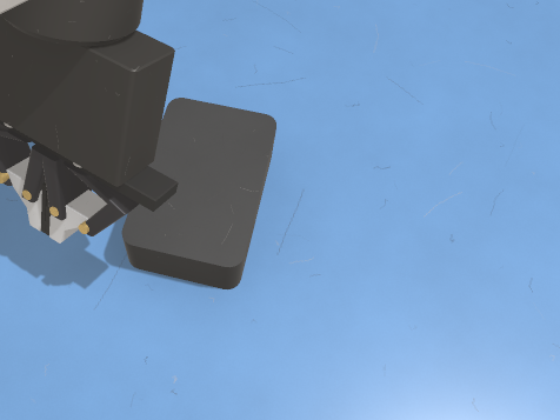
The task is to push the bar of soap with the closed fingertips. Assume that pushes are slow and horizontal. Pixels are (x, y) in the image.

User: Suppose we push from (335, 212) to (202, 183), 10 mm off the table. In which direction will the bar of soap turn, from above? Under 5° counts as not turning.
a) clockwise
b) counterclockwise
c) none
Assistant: b
